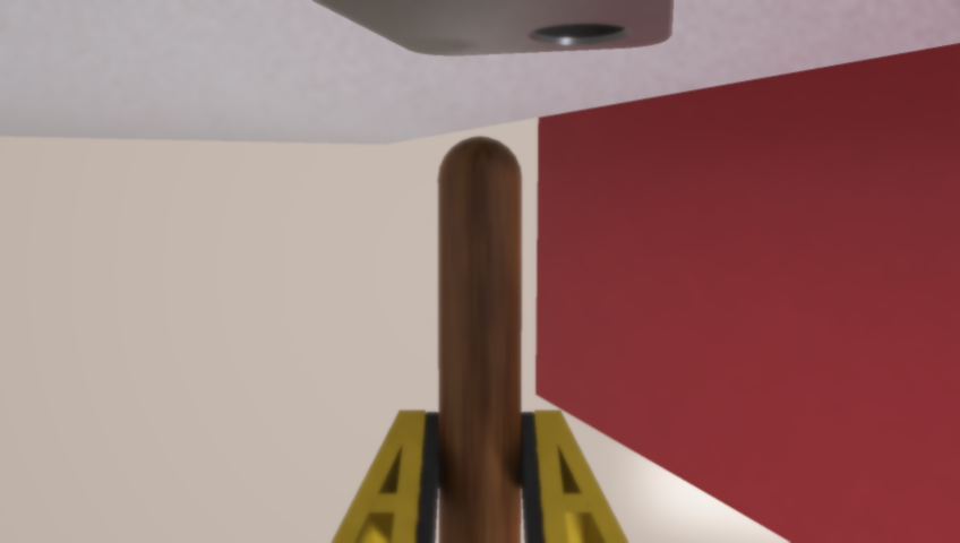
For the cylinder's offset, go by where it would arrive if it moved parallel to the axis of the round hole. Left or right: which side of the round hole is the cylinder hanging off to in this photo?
left
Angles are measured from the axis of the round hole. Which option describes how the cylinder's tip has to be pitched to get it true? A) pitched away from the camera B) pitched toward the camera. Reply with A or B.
B
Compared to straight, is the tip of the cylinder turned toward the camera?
No
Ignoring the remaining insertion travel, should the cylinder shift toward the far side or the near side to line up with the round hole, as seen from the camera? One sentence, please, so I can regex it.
It should shift toward the near side.
